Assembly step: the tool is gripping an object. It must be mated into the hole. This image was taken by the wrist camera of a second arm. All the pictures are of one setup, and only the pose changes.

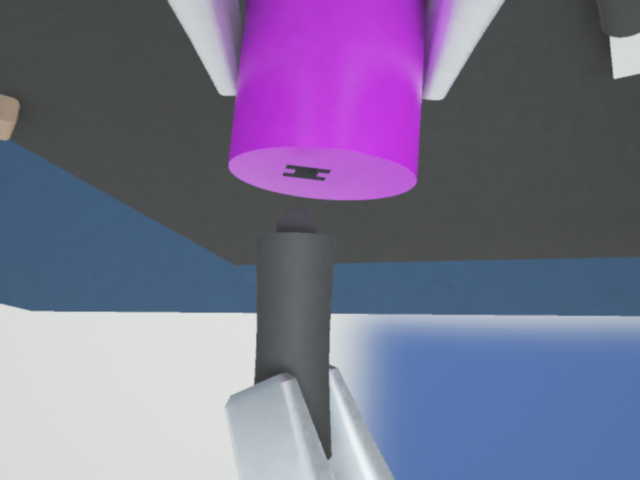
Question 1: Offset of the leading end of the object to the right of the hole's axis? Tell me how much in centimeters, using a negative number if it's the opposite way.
-0.10
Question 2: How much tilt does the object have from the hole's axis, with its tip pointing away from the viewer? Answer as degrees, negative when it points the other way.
-3
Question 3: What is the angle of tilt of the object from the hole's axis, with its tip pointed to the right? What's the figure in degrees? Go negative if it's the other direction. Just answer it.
-3
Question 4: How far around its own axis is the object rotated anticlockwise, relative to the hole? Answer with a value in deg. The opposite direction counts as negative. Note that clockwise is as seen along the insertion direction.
6
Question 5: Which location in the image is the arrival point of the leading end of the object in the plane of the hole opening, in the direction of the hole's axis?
x=299, y=177

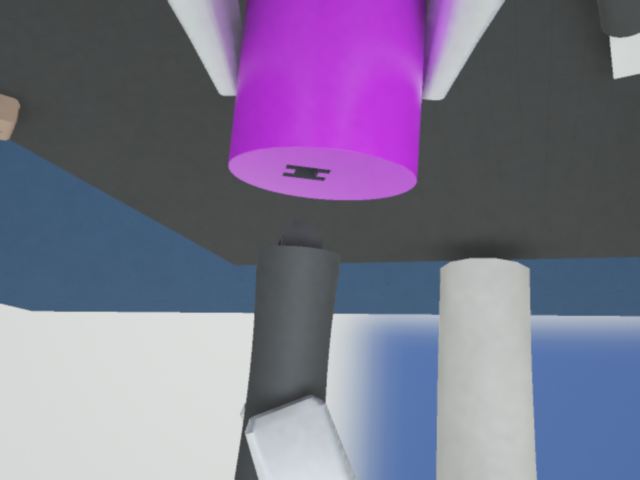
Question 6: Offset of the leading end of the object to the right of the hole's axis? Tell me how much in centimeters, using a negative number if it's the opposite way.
0.00
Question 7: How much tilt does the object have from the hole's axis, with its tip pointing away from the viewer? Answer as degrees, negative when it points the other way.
0
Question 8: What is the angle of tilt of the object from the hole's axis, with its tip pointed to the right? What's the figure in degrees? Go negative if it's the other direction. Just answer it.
0
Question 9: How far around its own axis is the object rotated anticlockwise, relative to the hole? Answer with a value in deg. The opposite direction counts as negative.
0
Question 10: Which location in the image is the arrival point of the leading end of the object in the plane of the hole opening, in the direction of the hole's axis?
x=306, y=173

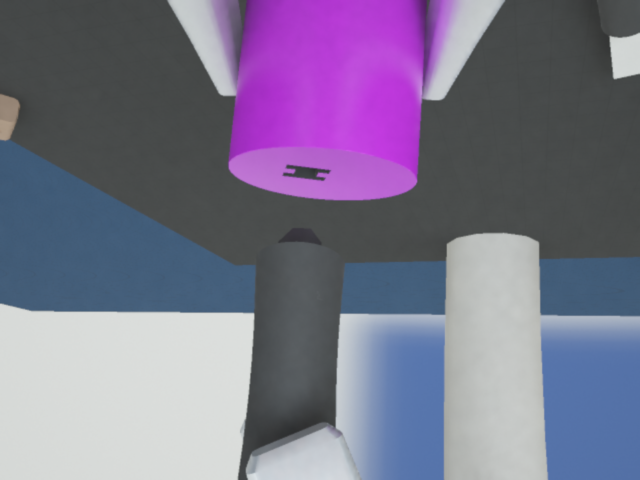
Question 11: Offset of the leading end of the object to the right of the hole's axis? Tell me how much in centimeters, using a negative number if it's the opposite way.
0.02
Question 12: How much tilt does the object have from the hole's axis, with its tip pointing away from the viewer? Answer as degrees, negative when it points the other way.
15
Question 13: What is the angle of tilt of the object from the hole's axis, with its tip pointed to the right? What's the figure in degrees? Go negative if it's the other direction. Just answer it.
-1
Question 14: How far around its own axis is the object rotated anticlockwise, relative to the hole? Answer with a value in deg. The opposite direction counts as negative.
12
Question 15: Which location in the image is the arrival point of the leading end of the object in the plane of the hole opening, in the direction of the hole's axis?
x=308, y=166

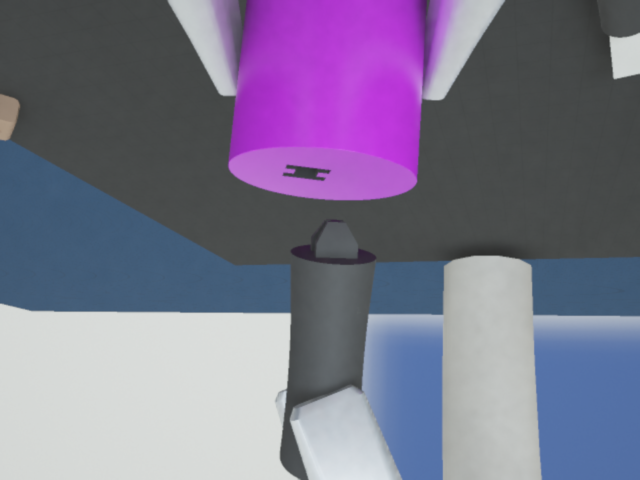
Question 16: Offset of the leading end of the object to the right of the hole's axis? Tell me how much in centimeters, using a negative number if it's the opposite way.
0.52
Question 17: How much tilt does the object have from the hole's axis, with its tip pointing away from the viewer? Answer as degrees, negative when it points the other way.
-19
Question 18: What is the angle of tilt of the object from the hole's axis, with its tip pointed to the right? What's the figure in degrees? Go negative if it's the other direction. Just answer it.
-1
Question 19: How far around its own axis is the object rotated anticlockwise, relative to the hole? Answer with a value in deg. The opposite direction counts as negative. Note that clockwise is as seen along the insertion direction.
0
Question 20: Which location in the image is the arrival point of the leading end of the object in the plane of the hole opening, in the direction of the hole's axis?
x=339, y=169

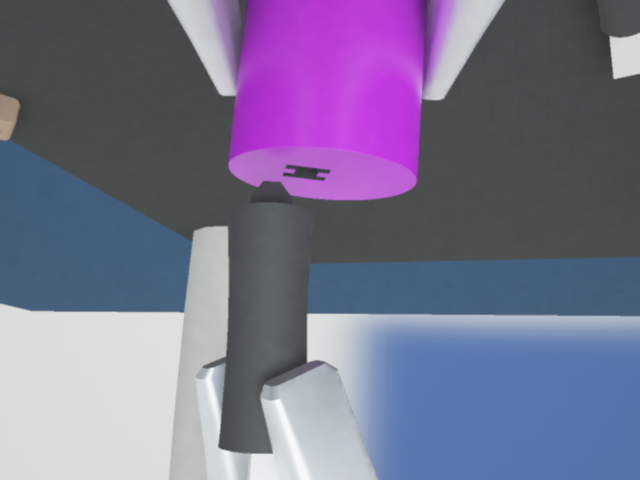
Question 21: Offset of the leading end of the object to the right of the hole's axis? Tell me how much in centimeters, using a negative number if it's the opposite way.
-0.53
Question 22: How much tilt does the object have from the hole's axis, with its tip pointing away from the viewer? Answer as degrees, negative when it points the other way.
2
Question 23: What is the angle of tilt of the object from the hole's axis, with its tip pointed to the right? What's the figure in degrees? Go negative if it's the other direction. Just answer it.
-4
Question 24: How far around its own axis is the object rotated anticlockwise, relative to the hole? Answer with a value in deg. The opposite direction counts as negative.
2
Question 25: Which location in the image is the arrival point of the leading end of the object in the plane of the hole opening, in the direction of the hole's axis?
x=273, y=166

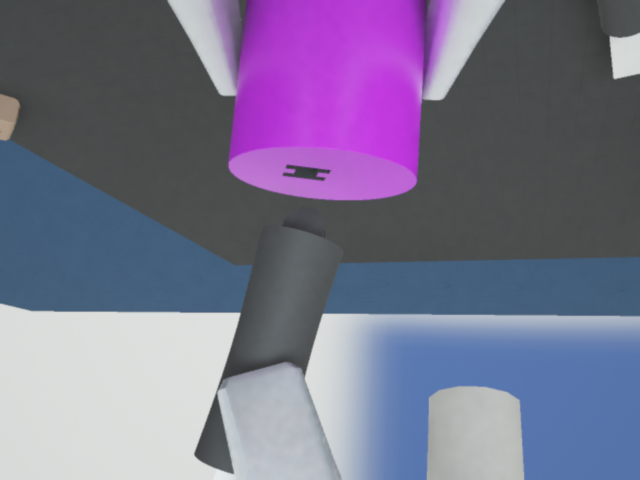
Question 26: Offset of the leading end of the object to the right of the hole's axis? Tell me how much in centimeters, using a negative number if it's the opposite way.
0.13
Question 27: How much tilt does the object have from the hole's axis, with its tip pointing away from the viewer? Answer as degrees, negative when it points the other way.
2
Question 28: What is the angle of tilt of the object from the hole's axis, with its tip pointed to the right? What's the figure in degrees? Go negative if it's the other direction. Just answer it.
11
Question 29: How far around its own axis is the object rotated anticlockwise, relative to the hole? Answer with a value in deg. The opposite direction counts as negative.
12
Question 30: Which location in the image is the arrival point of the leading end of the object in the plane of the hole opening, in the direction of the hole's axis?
x=314, y=171

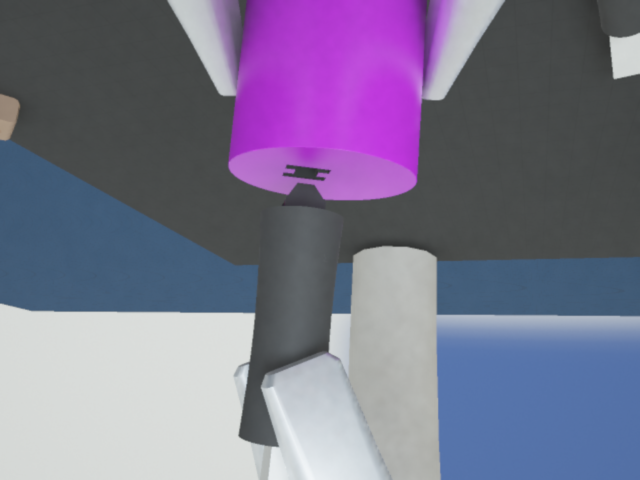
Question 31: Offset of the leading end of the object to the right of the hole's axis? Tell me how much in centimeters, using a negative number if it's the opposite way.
0.00
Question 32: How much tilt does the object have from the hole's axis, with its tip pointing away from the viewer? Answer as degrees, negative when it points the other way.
0
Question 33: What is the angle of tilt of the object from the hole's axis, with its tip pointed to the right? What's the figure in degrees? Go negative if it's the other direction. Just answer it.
0
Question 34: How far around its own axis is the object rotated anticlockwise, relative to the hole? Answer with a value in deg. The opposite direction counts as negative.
0
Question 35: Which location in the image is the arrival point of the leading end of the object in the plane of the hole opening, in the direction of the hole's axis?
x=305, y=173

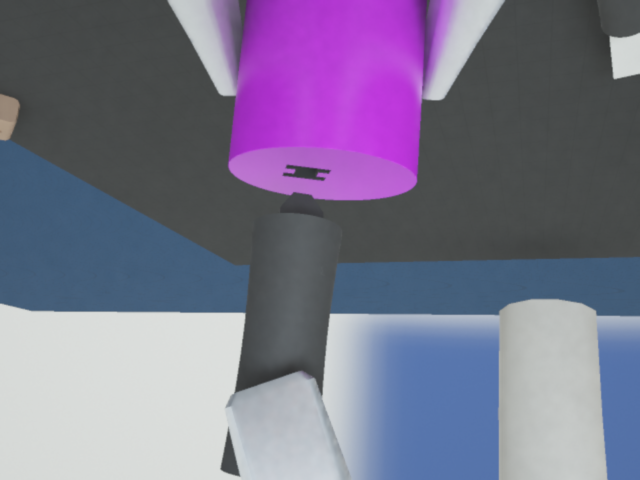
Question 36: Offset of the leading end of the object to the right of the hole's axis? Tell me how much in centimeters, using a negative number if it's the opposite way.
-0.04
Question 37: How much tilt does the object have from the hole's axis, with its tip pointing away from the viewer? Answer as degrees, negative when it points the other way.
5
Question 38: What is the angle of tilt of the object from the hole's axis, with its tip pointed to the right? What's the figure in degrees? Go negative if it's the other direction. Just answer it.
1
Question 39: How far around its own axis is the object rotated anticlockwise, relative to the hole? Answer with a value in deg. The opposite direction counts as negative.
-1
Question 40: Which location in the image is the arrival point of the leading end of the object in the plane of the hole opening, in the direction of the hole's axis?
x=304, y=161
